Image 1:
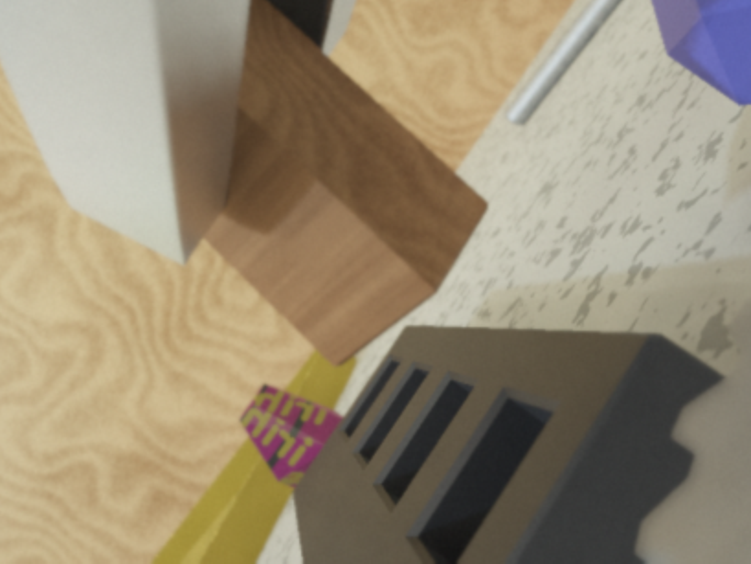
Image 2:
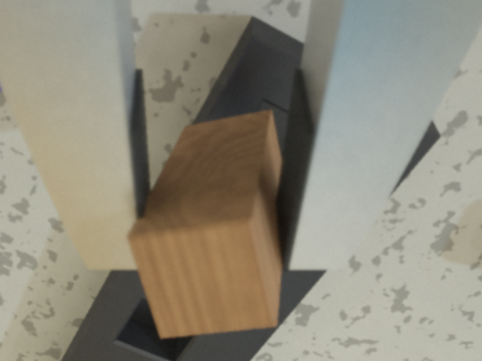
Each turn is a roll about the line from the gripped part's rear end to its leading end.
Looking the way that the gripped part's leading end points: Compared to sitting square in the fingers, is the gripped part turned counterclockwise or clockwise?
counterclockwise
